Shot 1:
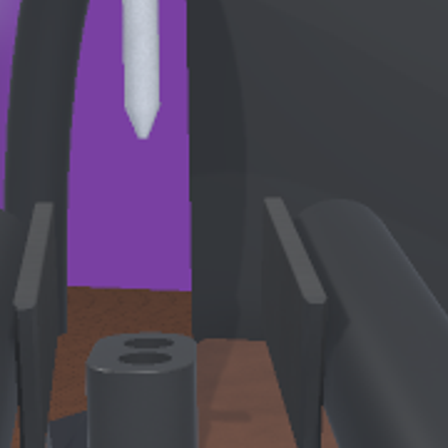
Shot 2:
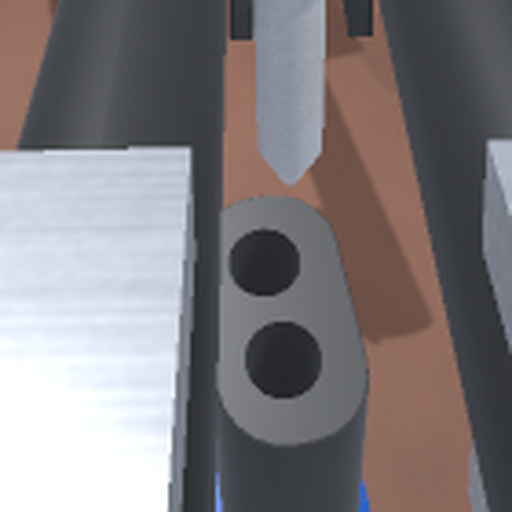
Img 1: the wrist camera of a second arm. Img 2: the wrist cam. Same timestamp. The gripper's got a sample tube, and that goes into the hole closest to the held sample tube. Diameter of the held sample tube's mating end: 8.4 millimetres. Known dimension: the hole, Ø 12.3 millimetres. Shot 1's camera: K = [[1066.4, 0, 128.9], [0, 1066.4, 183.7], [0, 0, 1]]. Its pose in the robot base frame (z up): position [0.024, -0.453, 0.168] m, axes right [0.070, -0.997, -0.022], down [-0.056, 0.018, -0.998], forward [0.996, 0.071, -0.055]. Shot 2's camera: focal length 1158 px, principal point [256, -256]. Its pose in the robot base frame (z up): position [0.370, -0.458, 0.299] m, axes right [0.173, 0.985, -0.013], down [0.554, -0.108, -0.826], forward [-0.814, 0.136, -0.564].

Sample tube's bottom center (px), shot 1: [142, 138]
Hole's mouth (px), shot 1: [148, 343]
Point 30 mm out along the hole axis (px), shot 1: [146, 217]
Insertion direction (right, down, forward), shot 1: [0.02, 1.00, 0.05]
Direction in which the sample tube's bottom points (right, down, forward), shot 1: [0.02, 1.00, 0.06]
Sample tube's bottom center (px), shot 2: [289, 178]
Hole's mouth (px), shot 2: [283, 359]
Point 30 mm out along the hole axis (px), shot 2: [283, 248]
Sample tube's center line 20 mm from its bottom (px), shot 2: [289, 77]
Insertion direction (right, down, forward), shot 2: [0.01, 0.83, 0.56]
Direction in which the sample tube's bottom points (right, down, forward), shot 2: [0.02, 0.83, 0.56]
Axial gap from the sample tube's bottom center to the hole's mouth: 49 mm
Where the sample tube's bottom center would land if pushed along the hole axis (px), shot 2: [288, 369]
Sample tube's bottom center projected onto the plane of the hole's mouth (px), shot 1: [147, 341]
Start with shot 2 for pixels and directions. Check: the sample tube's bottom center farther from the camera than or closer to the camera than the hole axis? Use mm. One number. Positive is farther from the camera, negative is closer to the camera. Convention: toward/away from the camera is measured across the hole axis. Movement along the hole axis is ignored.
-2
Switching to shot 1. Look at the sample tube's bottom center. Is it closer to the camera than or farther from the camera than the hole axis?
Farther
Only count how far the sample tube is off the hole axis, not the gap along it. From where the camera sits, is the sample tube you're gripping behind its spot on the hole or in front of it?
Behind
